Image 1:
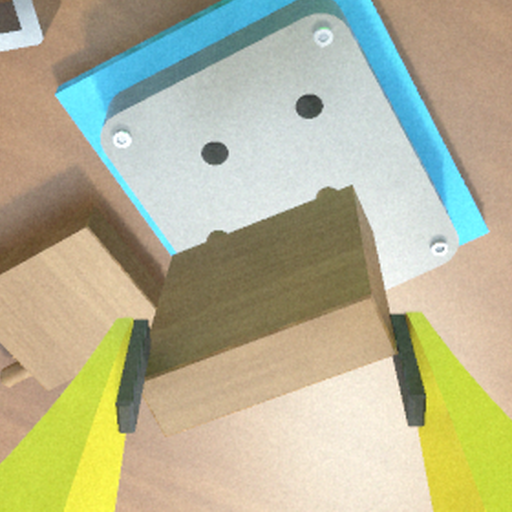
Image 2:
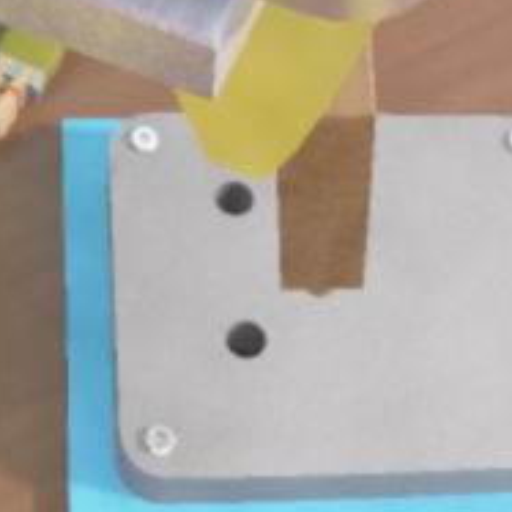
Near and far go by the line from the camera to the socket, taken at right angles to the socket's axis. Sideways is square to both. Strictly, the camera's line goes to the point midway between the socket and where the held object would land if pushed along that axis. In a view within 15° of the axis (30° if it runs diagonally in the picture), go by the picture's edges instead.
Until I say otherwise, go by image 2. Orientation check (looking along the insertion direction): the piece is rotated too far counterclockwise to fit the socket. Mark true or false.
False
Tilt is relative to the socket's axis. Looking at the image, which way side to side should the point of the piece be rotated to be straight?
Left
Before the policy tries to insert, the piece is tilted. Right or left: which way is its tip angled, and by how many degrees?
Right, 10 degrees
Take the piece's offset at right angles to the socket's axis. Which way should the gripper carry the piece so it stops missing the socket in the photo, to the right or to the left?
It should carry it to the left.
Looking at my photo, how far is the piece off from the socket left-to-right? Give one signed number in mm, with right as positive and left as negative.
+7.7 mm
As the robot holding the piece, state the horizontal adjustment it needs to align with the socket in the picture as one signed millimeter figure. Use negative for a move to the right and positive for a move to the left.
+7.7 mm
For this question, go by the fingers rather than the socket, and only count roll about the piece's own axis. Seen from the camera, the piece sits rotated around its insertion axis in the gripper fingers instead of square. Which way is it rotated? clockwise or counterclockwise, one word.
counterclockwise
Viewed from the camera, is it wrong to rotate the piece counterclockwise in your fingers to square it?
Yes
